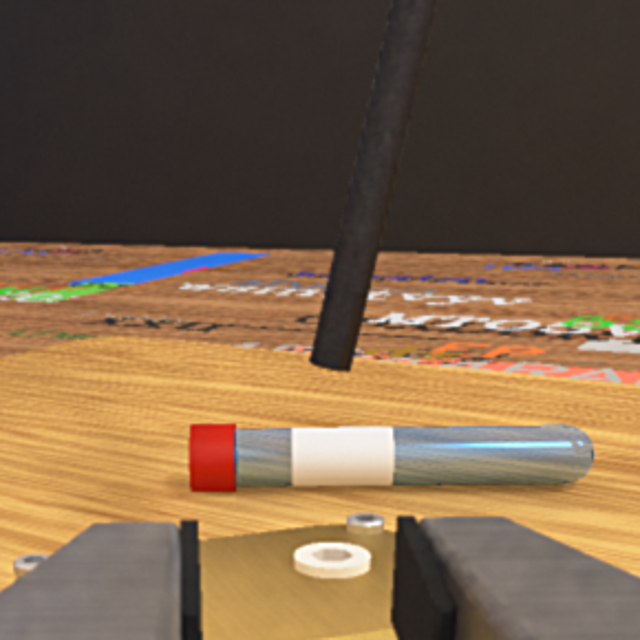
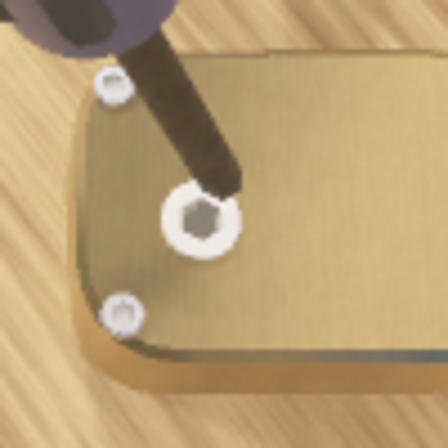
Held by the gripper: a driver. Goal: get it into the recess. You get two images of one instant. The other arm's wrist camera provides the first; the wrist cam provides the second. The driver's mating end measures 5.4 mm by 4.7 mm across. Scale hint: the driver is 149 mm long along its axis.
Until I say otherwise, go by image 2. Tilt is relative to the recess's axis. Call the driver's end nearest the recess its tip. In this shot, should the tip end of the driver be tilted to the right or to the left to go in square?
It should be tilted to the left.
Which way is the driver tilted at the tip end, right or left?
Right
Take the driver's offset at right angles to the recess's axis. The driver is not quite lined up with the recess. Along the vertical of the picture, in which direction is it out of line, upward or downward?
Downward
